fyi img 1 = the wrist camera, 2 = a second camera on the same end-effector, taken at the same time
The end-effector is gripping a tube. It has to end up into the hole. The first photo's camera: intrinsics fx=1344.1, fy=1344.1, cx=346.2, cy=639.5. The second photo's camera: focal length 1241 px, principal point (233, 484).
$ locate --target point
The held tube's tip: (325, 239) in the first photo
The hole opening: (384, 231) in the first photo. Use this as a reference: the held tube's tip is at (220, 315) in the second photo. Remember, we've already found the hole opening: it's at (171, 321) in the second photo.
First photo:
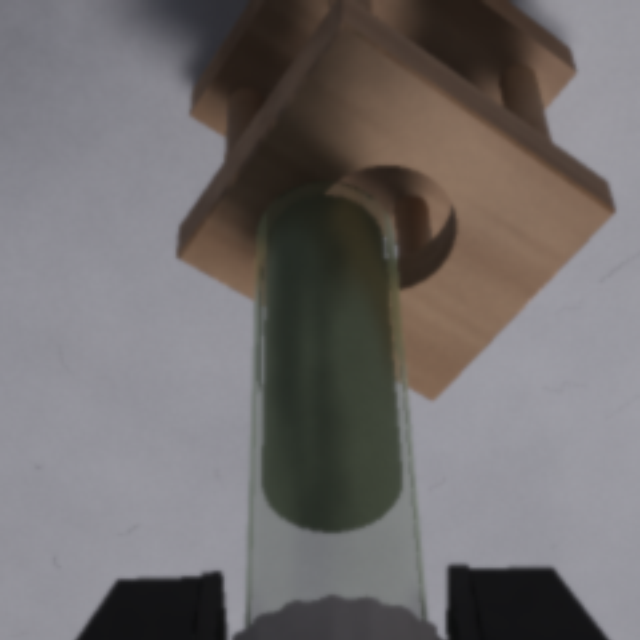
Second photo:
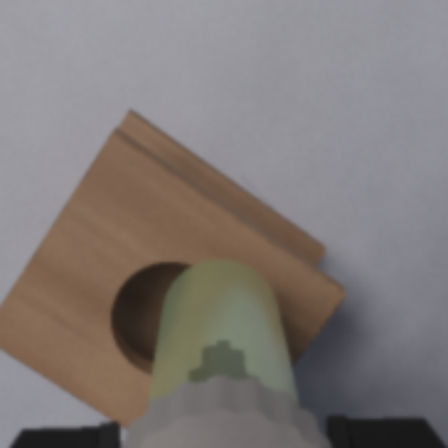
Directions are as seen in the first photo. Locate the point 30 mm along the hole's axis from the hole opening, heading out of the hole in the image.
(398, 399)

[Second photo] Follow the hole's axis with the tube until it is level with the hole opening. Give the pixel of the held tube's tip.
(220, 315)

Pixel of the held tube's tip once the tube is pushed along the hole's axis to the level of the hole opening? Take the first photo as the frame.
(325, 238)

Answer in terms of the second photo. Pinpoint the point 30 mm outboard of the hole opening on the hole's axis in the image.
(163, 382)

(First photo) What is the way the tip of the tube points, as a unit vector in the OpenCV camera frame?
[-0.03, -0.76, 0.65]

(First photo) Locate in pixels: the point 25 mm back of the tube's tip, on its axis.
(329, 376)

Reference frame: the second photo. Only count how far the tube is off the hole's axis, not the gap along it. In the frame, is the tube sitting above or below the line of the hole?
Above

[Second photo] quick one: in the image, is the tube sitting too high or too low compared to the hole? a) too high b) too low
a

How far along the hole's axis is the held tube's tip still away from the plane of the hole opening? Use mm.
0.2 mm

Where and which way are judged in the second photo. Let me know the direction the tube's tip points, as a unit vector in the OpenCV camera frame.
[-0.02, -0.36, 0.93]

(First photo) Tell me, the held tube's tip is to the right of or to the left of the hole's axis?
Left
